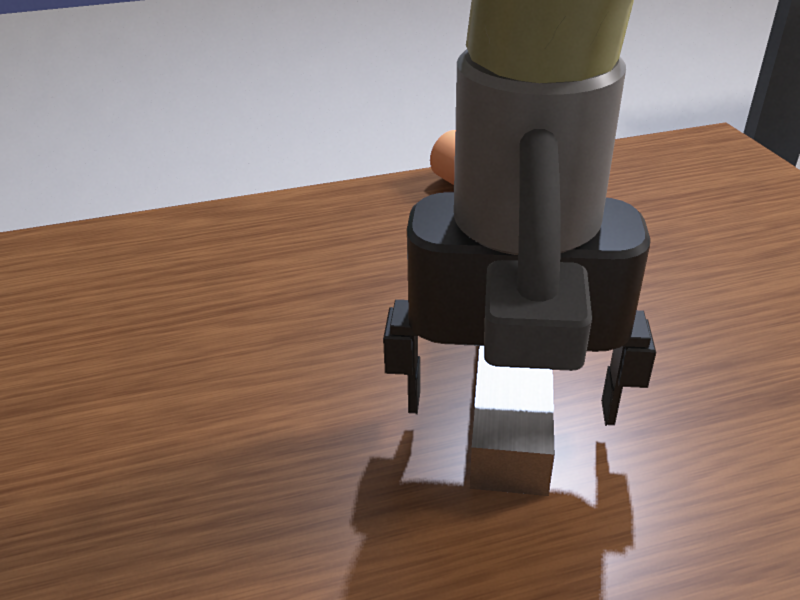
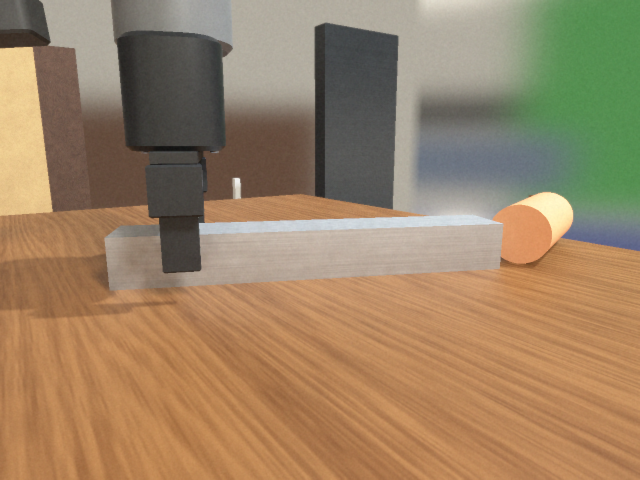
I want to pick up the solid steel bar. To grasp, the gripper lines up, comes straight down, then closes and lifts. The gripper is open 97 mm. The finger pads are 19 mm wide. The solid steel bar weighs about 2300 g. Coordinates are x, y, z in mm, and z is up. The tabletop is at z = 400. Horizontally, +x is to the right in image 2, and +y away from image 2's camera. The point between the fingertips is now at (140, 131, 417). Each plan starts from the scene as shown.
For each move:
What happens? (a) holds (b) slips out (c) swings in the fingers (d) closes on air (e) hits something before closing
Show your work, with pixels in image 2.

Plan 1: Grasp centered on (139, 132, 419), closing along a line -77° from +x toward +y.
Open fingertips: (190, 232) and (181, 266)
Their height above the table: 19 mm
Way in: clear.
The fingers overlap it by 11 mm from their tips.
Width at the pads: 39 mm
Once gripped, the pads press on it head-on.
Weight: about 2300 g
Center of mass: (314, 247), 81 mm horizontally from the middle of where it's gripped
That's more twist than the pads can resist.
Answer: c

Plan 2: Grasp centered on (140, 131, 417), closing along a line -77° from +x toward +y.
Open fingertips: (191, 234) and (182, 270)
Their height above the table: 17 mm
Way in: clear.
The fingers overlap it by 13 mm from their tips.
Width at the pads: 39 mm
Once gripped, the pads press on it head-on.
Weight: about 2300 g
Center of mass: (314, 247), 80 mm horizontally from the middle of where it's gripped
That's more twist than the pads can resist.
Answer: c
